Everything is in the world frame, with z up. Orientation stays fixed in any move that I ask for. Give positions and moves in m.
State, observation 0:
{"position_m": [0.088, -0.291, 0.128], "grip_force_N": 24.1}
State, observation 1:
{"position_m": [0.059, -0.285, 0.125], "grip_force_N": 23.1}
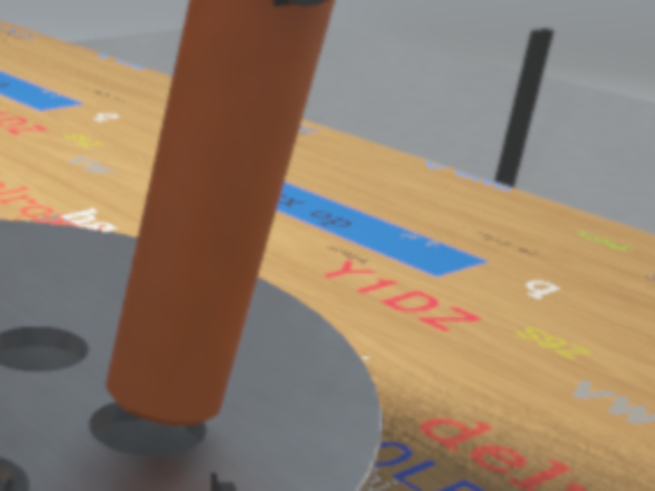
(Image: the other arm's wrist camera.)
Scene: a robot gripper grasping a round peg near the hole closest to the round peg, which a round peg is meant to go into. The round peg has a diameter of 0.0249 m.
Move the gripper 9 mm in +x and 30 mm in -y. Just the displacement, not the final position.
[0.009, -0.030, 0.000]
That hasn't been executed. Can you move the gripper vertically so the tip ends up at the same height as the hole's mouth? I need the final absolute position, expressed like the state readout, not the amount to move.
[0.059, -0.285, 0.120]
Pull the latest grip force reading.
23.1 N
